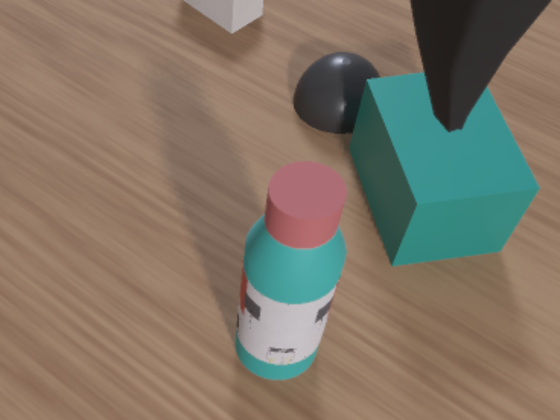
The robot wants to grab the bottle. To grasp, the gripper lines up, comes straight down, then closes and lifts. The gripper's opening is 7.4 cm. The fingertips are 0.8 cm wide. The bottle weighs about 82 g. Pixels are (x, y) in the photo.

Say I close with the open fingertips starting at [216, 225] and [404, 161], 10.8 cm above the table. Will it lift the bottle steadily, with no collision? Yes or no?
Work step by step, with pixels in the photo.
Way in: clear.
Between the pads: nothing. They close 0.4 cm short of it.
Answer: No
